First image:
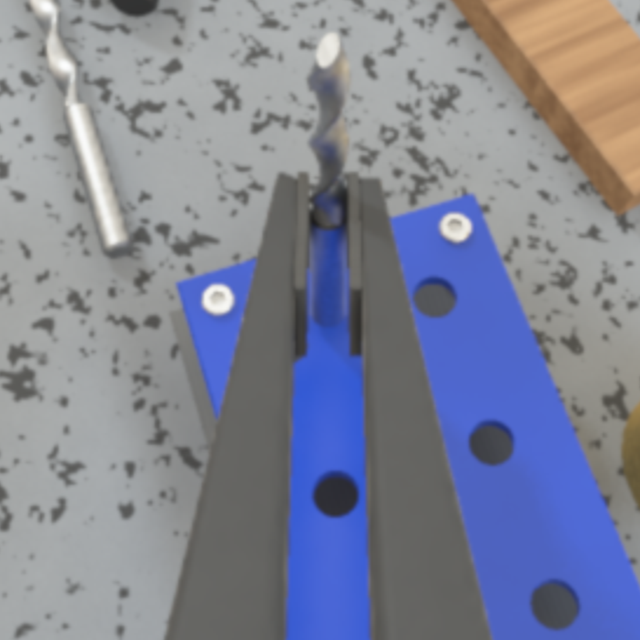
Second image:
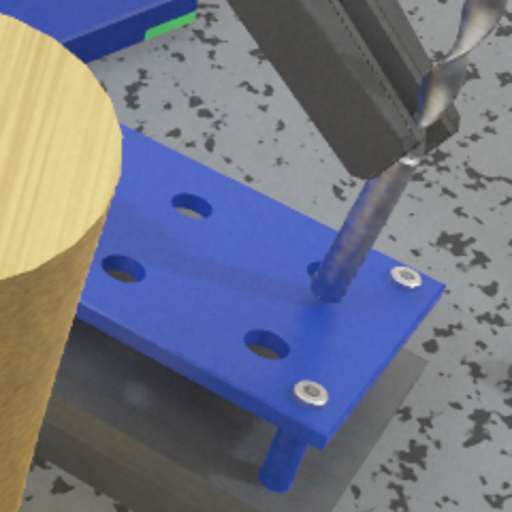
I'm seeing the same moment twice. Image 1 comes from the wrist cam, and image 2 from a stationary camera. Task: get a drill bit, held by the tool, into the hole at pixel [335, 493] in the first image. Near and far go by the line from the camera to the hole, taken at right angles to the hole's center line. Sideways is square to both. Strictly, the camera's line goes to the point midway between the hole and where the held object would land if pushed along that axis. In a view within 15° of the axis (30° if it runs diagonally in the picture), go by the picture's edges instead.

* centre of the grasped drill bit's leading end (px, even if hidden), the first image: (328, 313)
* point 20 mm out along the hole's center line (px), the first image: (335, 453)
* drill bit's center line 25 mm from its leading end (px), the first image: (328, 229)
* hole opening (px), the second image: (191, 205)
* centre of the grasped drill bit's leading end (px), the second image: (325, 293)
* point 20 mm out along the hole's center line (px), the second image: (227, 104)
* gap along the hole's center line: 2 mm
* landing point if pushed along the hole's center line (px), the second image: (321, 301)
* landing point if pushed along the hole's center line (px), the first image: (328, 317)
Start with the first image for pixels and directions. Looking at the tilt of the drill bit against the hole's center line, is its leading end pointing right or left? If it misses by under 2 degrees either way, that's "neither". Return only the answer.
neither
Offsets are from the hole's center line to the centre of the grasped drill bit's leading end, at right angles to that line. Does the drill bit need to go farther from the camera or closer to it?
Closer to the camera, by 28 mm.
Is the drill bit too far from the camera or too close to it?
Too far from the camera, by 28 mm.
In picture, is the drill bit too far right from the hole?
No
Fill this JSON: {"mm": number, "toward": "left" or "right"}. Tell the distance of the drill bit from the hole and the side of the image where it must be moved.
{"mm": 1, "toward": "right"}
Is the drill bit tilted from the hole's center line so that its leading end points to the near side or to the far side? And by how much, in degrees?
6 degrees to the near side
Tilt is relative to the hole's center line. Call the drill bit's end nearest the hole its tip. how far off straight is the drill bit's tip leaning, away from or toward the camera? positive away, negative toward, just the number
-6°
